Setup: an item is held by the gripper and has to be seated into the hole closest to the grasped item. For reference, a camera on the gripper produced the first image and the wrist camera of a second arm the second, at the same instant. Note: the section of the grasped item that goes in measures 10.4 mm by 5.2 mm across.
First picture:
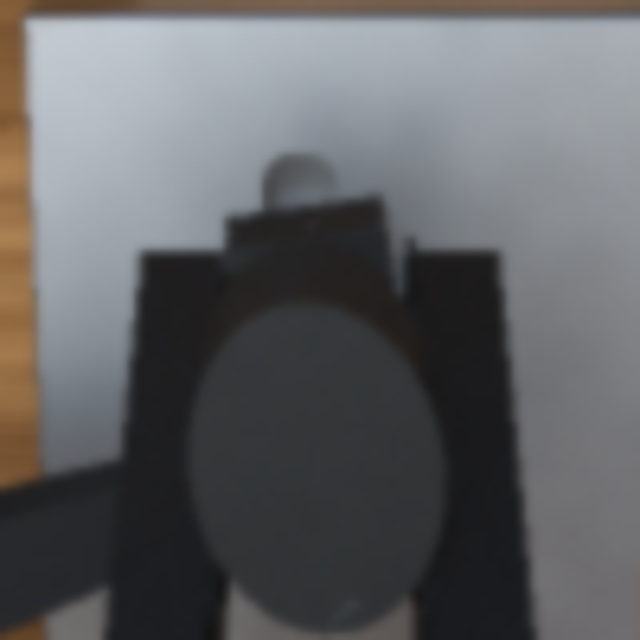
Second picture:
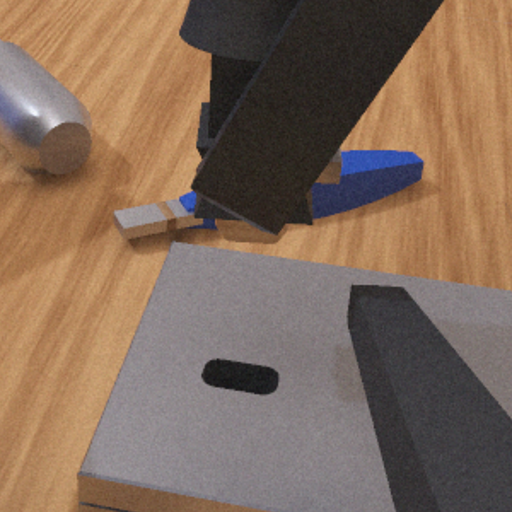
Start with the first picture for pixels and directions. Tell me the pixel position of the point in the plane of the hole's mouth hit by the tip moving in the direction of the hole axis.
[318, 215]

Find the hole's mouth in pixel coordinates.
[299, 217]

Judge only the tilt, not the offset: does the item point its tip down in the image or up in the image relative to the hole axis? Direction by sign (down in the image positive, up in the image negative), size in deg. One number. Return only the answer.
0.0

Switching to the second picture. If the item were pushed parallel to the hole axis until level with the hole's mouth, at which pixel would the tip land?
[241, 369]

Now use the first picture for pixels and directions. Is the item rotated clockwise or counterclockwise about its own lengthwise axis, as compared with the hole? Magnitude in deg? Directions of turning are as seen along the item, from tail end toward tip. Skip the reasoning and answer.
8.1 degrees counterclockwise

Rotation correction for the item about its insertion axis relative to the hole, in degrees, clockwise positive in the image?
+8.1

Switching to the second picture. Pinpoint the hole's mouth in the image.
[240, 376]

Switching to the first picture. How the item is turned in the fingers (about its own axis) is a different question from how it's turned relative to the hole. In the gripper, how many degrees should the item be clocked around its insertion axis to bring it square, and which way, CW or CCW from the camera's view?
8.1° CW

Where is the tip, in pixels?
[317, 283]

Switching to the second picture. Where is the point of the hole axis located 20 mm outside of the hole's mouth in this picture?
[248, 272]

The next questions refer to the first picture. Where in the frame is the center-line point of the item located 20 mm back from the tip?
[317, 351]

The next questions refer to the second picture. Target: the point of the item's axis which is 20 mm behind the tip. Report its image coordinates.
[260, 108]

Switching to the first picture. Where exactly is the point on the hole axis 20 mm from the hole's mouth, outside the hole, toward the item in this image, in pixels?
[297, 269]

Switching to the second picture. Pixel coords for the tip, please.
[251, 234]
